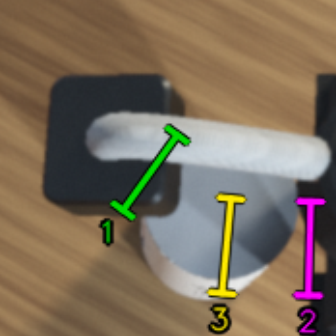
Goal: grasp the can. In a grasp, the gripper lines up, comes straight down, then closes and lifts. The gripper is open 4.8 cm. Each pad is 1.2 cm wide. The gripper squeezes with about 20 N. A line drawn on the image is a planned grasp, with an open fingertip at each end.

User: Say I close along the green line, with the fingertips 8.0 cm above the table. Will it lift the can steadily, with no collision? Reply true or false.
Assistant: false
